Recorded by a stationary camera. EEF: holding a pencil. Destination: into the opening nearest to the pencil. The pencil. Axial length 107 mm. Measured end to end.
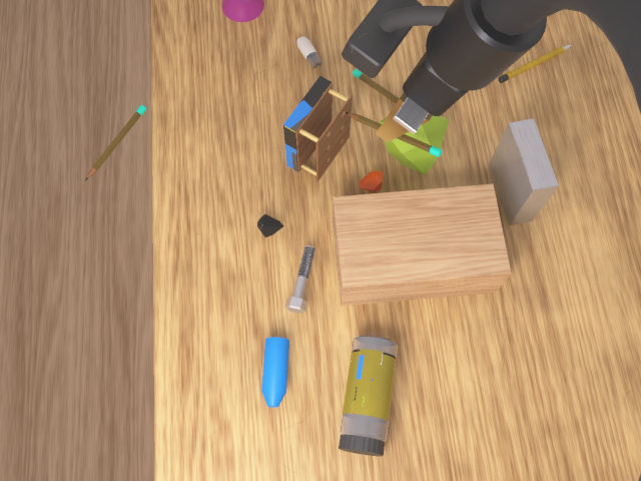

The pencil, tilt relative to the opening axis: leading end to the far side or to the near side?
far side
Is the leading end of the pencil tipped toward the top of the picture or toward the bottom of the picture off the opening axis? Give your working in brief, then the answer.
Leading end at (345, 112)
50 mm back along its center line: (388, 131)
If it were straight, that would be at (388, 135)
The difference has a component of 4.2 px toward the top of the picture
At about 1.03 px/mm, that's 4.2 / 1.03 = 4.1 mm
Its rear end leans asin(4.1 / 50) = 5° that way, so its leading end points toward the bottom of the picture
Answer: down
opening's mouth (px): (343, 114)
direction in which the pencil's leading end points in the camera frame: [-0.84, -0.43, 0.34]
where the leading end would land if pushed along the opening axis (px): (344, 112)
